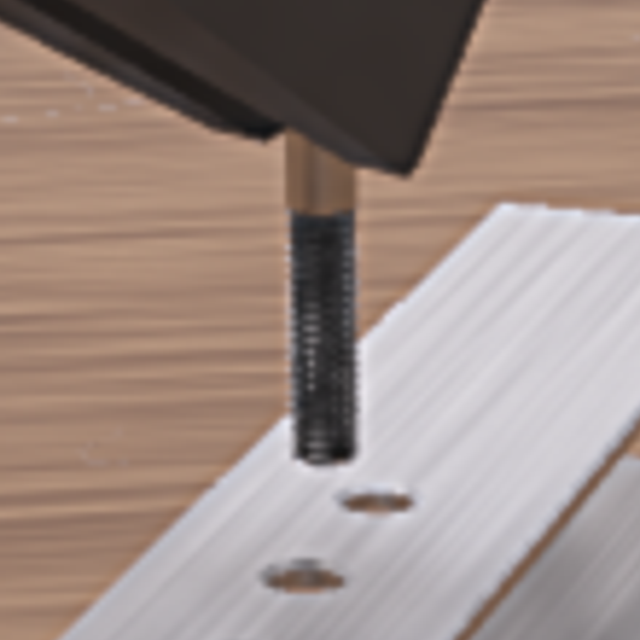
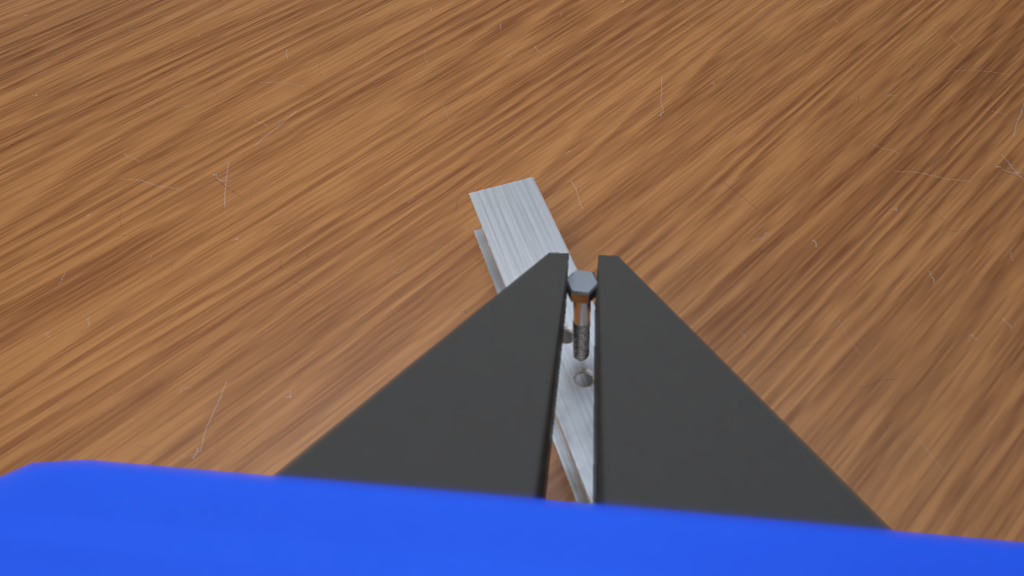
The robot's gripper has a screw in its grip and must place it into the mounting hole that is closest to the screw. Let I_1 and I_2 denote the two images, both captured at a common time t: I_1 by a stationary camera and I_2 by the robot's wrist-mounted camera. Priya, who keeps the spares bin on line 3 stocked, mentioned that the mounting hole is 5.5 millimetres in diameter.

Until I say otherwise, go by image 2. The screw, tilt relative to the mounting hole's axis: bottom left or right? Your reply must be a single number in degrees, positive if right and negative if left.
1

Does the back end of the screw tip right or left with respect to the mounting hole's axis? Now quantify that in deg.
left, 1°

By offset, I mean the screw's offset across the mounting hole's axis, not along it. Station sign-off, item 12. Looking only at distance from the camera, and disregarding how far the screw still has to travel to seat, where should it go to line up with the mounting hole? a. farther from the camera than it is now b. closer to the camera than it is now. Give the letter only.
b

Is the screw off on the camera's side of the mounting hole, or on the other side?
the other side

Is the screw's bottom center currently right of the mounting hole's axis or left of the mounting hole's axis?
left
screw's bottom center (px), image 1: (325, 457)
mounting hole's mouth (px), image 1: (305, 576)
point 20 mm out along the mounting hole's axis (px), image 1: (302, 295)
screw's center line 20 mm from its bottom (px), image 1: (321, 173)
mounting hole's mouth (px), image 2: (584, 378)
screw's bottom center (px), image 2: (580, 354)
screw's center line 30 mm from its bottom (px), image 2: (582, 291)
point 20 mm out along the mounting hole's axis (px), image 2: (587, 342)
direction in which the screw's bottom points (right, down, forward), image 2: [0.07, 0.62, 0.78]
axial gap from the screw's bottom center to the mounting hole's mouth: 7 mm
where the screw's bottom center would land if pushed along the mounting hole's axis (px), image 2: (580, 366)
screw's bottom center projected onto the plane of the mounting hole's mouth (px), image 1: (326, 556)
